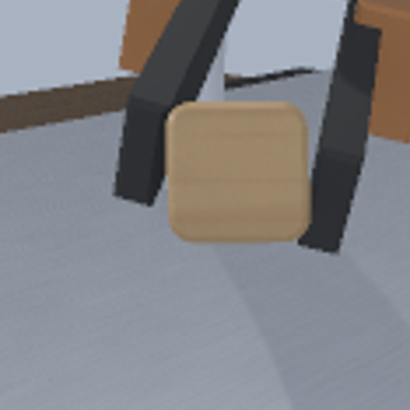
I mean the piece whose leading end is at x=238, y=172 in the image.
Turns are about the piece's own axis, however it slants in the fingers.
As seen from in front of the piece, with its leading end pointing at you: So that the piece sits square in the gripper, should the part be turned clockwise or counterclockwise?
Clockwise
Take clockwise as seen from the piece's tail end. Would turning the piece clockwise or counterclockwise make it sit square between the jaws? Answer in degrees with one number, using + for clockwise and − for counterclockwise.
-15.2
